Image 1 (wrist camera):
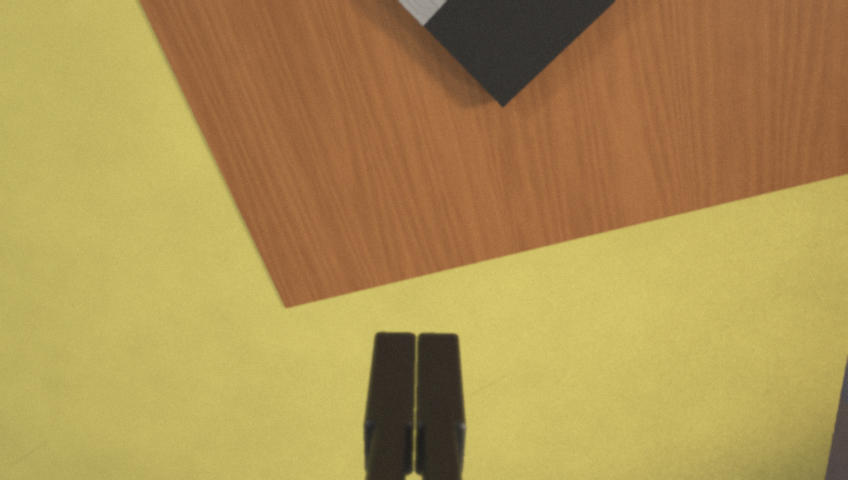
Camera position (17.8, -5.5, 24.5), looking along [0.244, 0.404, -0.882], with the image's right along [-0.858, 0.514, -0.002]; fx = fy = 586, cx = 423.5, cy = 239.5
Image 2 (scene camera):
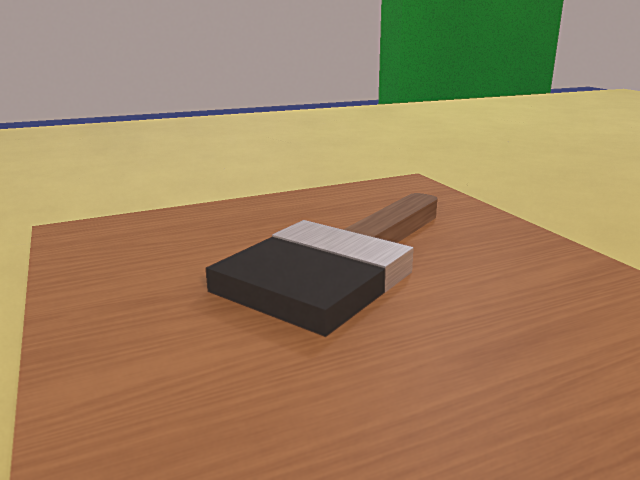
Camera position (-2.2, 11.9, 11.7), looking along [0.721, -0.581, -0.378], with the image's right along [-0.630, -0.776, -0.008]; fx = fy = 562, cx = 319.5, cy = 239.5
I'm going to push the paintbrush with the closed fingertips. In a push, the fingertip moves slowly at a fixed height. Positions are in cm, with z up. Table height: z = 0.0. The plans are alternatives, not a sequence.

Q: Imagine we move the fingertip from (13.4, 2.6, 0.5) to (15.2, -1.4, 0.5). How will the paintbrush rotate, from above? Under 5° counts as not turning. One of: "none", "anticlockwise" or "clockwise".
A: none

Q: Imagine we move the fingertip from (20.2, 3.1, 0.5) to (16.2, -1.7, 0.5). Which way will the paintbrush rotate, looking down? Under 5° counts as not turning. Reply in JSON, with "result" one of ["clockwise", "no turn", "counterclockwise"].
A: {"result": "counterclockwise"}

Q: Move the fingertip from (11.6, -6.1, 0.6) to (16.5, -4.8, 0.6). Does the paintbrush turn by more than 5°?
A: No

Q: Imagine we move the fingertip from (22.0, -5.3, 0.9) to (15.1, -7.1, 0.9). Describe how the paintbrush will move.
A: It slides, and turns clockwise by about 40° (seen from above).

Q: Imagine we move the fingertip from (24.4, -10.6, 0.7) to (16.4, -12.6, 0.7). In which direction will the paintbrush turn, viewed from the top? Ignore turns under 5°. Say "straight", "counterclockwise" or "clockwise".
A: clockwise

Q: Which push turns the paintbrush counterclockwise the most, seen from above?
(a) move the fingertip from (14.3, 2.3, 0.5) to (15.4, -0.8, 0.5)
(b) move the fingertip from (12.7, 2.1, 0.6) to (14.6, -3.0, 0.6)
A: (b)
